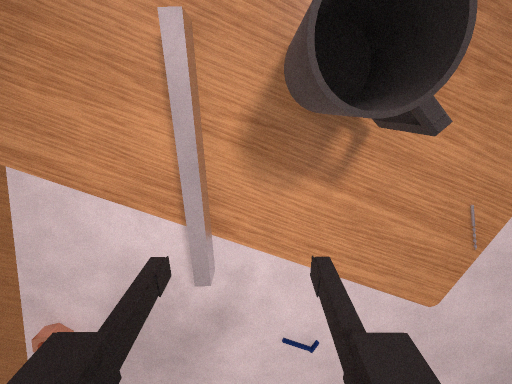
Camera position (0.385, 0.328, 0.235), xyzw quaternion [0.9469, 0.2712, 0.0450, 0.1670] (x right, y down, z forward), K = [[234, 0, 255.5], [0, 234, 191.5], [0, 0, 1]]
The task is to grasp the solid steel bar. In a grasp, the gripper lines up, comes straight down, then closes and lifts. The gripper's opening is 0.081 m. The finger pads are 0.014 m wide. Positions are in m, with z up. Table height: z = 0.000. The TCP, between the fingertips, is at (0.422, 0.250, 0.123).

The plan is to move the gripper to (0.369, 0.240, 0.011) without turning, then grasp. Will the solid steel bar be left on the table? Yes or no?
No

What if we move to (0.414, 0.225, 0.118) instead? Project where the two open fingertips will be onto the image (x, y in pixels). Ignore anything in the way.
(144, 283) and (274, 283)

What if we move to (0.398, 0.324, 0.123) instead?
(189, 129) and (363, 128)

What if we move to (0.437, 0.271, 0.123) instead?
(210, 250) and (354, 250)

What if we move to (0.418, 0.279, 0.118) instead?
(188, 219) and (334, 219)

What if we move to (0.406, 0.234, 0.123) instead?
(134, 272) and (272, 272)

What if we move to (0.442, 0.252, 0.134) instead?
(197, 292) and (347, 292)

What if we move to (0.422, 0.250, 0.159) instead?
(140, 320) and (329, 320)

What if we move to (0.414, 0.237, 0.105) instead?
(160, 256) and (283, 256)
